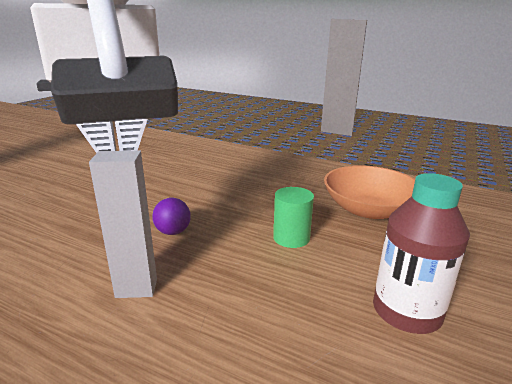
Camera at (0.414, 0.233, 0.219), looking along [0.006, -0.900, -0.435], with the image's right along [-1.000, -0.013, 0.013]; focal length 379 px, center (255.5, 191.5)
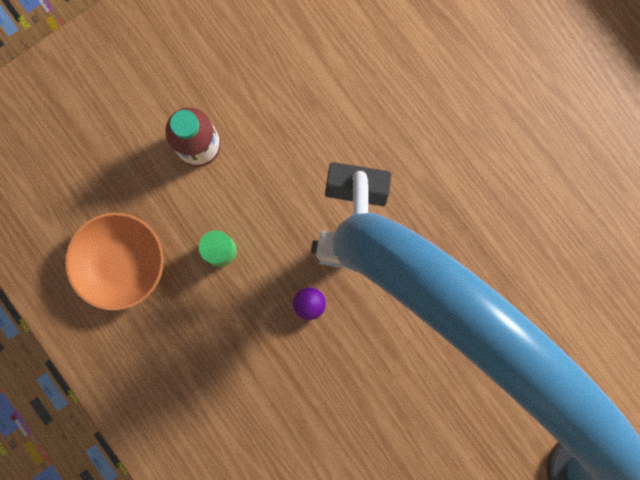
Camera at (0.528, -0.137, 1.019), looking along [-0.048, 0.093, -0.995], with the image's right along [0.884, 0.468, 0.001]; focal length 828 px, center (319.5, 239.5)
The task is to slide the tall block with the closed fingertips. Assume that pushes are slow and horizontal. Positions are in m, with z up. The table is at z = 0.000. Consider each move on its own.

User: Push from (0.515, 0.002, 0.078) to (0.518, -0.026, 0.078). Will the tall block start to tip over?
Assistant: Yes.

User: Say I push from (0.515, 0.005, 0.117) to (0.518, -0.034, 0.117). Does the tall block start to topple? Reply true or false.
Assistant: true
